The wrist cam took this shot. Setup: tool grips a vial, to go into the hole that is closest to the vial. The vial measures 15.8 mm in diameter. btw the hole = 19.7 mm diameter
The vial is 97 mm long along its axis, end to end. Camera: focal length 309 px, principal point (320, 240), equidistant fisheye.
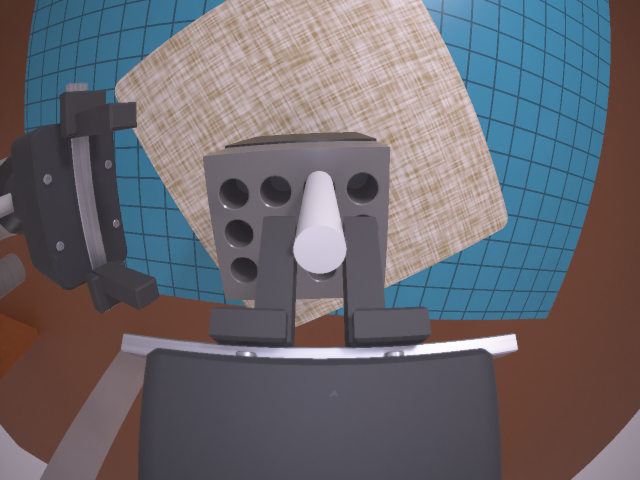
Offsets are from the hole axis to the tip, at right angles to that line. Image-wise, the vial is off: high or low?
High
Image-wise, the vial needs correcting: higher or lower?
Lower
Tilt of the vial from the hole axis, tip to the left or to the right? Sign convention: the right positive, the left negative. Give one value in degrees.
0.0
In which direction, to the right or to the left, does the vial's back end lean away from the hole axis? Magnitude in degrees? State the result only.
0.0 deg
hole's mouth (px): (318, 190)
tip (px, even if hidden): (319, 183)
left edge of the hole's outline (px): (302, 190)
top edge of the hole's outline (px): (318, 174)
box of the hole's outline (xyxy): [302, 174, 334, 205]
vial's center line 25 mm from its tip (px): (319, 193)
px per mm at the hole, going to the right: 1.6
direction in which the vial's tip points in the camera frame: [0.00, -0.38, 0.93]
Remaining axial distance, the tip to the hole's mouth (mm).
Can't tell exactly from nearly end-on: about 0 to 10 mm. A side view would settle it.
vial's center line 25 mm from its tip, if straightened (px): (319, 193)
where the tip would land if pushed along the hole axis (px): (319, 182)
